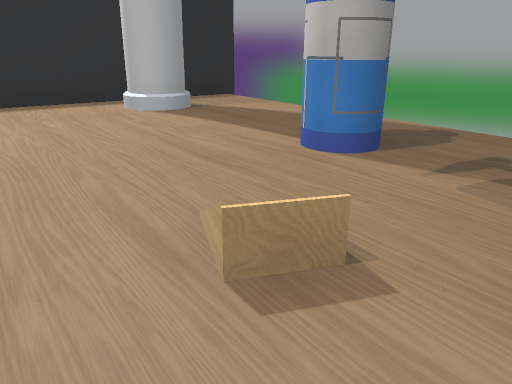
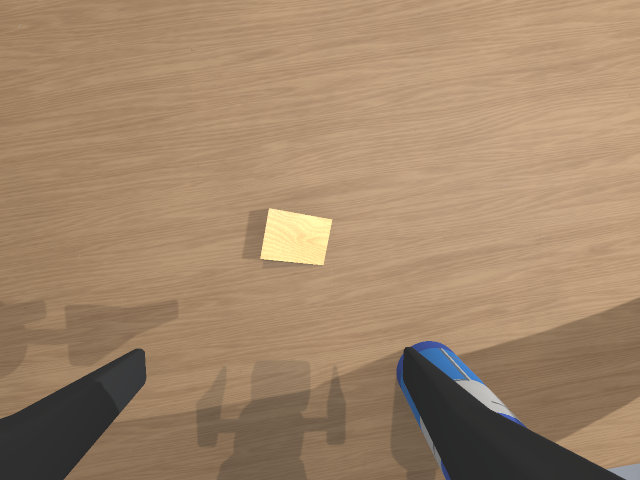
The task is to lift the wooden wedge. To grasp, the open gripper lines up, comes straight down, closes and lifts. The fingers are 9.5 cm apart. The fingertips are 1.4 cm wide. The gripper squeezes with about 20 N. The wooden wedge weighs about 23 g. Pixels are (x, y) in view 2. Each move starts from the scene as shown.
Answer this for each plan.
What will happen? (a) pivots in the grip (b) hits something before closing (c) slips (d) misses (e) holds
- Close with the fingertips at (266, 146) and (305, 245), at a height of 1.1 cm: b
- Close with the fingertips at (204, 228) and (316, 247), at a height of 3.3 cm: d
